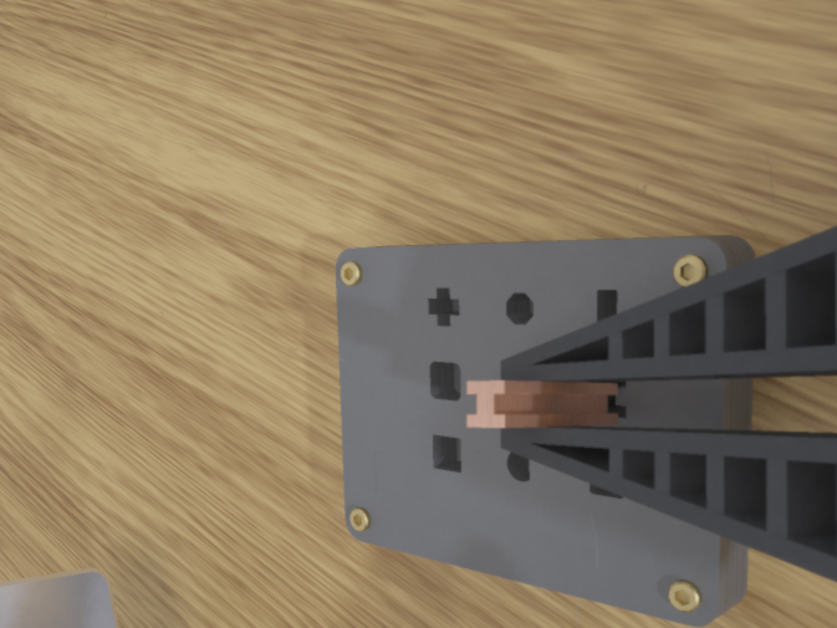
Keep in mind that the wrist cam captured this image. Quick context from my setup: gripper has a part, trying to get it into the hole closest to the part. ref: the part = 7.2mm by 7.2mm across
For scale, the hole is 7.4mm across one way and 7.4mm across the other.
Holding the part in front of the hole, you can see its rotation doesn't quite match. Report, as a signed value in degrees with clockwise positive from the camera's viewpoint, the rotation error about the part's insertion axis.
-5 degrees
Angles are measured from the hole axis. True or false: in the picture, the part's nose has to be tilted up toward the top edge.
True
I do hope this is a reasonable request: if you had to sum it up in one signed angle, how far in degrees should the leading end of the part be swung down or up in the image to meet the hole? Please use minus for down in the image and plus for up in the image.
+9°
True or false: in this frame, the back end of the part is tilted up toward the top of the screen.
True
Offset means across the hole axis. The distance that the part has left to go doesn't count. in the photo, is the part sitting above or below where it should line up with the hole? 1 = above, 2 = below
2
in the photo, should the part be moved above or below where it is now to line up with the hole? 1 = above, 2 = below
1
